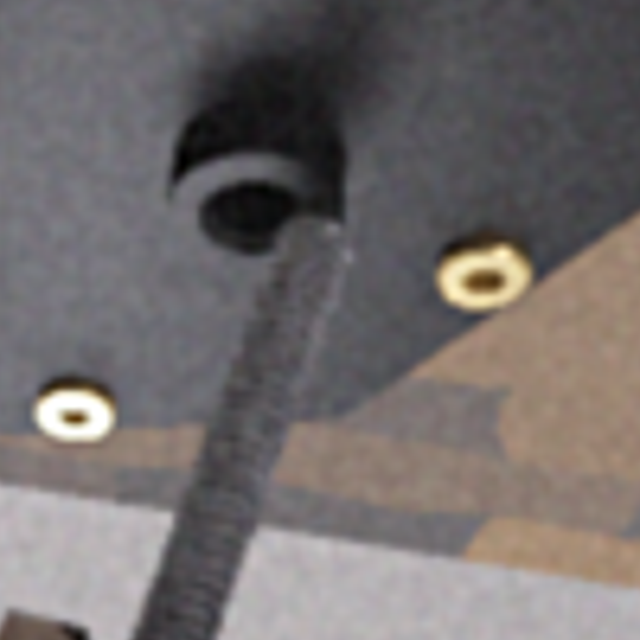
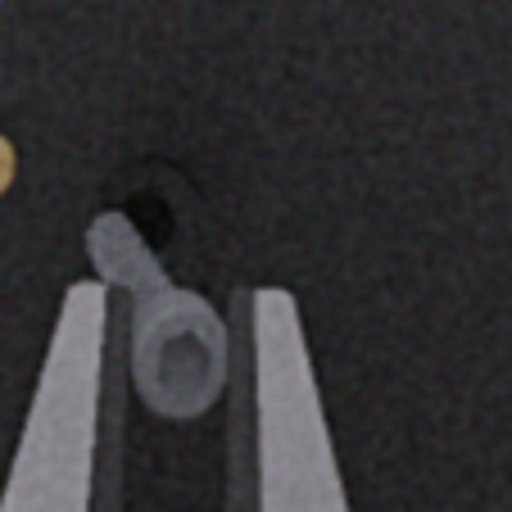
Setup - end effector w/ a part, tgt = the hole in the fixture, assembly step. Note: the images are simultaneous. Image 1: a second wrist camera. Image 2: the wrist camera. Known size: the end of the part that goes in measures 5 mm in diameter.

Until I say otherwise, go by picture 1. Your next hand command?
Swing the part's back end 12 deg right, pivoting on its tip. Shift the part 4.1 mm left. Then push it straight in.
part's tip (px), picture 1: [316, 242]
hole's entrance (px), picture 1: [253, 218]
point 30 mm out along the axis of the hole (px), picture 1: [219, 606]
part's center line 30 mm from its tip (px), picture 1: [181, 618]
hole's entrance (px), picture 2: [149, 226]
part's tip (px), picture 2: [110, 240]
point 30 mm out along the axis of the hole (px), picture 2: [138, 332]
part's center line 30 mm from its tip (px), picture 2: [162, 328]
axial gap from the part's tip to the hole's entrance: 1.6 mm
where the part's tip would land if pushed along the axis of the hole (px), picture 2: [111, 235]
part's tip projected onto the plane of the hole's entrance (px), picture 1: [317, 223]
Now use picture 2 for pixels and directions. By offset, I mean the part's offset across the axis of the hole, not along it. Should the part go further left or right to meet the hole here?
right
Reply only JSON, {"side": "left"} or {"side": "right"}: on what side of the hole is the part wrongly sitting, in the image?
{"side": "left"}
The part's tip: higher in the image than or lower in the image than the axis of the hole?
lower
